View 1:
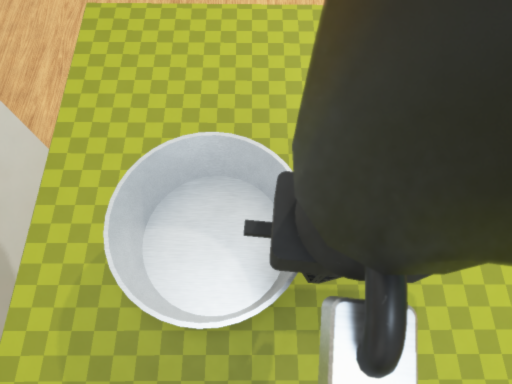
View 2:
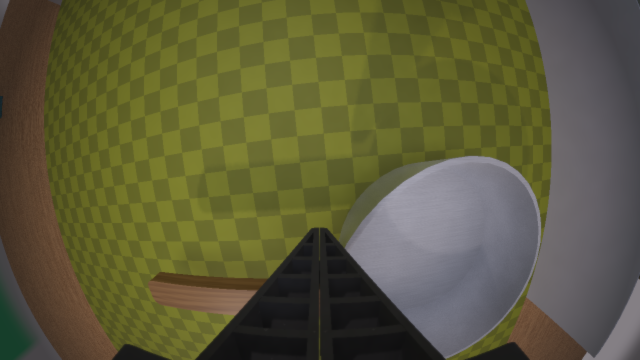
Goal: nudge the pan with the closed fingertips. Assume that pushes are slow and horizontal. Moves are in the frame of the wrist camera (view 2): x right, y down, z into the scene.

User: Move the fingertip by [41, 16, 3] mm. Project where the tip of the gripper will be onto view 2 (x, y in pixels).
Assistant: [387, 264]

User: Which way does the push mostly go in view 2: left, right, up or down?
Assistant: right

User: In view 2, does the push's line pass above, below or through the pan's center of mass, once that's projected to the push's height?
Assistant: Through it

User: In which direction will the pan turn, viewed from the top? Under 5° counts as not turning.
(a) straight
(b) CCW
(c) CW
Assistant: a
